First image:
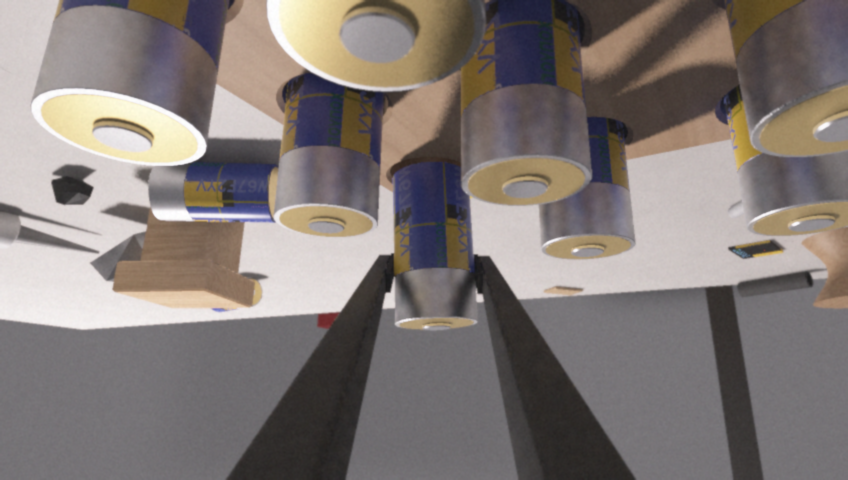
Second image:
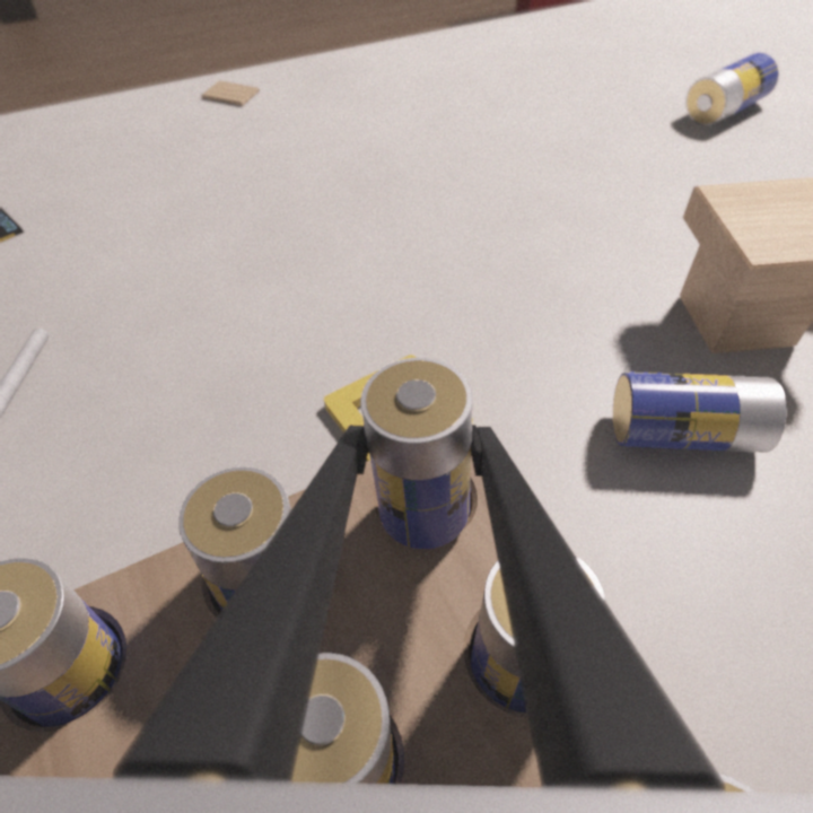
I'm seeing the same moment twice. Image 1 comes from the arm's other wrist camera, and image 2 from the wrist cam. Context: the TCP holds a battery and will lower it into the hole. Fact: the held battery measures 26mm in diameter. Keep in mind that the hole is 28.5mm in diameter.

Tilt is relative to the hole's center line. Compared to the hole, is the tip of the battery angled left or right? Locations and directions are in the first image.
Left.
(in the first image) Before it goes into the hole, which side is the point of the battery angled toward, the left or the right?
It's angled toward the left.
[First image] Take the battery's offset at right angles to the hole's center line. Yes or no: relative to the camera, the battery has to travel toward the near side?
No
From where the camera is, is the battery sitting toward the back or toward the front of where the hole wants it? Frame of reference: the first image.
front
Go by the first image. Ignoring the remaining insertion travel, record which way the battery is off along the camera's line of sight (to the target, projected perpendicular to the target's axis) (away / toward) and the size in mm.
Toward, 6.1 mm
